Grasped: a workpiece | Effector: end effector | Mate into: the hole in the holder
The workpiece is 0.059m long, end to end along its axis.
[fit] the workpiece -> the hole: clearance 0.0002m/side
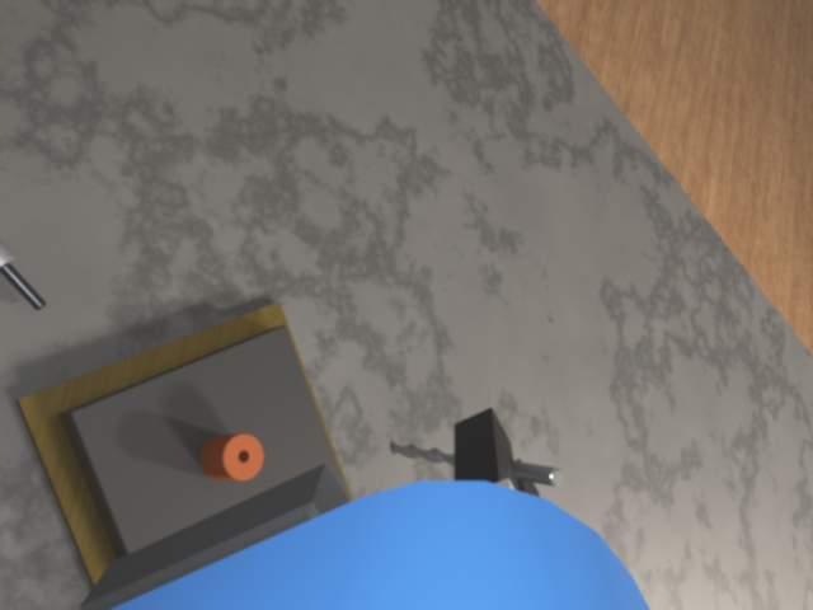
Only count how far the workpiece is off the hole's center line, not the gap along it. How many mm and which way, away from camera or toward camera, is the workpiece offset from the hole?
3.1 mm away from the camera.

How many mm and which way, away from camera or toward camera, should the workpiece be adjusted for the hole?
3.1 mm toward the camera.

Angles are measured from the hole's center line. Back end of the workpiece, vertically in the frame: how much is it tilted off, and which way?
8°, down

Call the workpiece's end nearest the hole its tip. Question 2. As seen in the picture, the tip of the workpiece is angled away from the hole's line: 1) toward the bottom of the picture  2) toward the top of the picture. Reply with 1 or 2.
2

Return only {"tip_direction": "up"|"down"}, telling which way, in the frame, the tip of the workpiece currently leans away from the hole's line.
{"tip_direction": "up"}

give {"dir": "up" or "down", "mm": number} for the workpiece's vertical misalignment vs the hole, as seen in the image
{"dir": "up", "mm": 0.8}

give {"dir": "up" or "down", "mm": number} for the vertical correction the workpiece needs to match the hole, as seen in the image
{"dir": "down", "mm": 0.8}

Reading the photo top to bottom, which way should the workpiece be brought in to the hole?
Toward the bottom

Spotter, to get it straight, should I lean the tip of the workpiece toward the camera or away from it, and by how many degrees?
Toward the camera, 5°

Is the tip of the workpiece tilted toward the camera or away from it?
away

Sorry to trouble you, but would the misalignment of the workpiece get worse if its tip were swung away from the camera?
Yes
